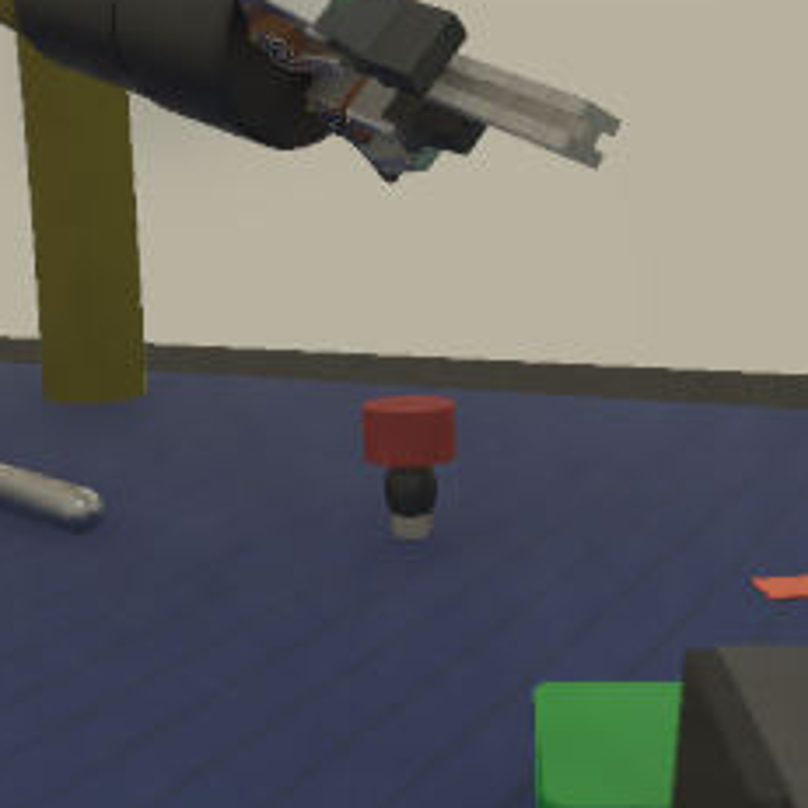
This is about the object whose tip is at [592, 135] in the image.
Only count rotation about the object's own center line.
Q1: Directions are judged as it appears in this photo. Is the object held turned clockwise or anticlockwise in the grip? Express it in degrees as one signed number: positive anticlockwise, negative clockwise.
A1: 17.8

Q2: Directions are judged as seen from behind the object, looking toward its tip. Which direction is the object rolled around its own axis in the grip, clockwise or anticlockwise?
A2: clockwise

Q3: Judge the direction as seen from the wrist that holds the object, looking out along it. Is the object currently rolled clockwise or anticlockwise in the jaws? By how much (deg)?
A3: clockwise, 17.8°
